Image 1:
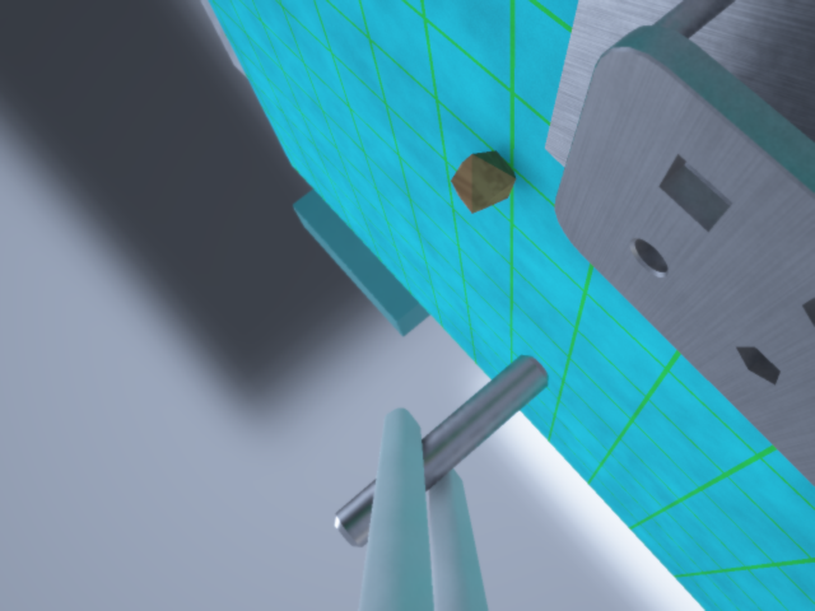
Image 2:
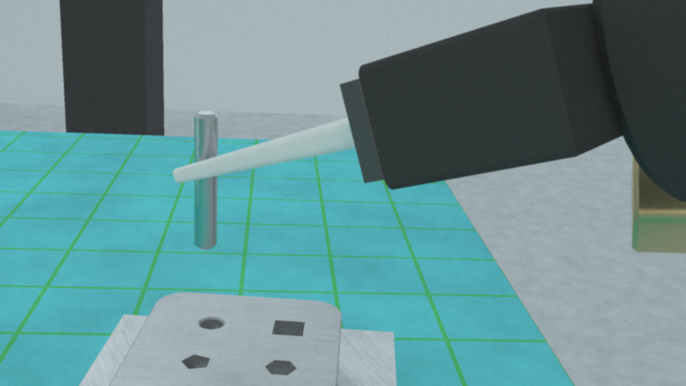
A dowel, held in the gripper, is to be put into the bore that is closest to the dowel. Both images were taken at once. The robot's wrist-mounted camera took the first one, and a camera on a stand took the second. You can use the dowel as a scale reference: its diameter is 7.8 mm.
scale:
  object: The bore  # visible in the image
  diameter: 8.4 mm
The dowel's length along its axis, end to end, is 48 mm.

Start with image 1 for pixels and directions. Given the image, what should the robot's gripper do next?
Shift the dowel 2.0 mm toward the top of the picture and 1.8 mm nearer to the camera. Then guide it straight in.
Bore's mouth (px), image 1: (648, 257)
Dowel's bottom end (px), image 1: (538, 366)
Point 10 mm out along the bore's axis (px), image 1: (611, 289)
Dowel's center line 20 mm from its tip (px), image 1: (459, 434)
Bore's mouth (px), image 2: (211, 323)
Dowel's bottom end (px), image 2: (205, 246)
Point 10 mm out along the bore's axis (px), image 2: (211, 297)
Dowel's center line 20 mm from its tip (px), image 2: (205, 192)
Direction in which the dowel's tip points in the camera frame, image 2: [-0.05, 0.95, 0.31]
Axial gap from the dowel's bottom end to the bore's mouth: 30.5 mm
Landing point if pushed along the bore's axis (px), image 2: (205, 324)
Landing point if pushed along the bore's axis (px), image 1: (652, 268)
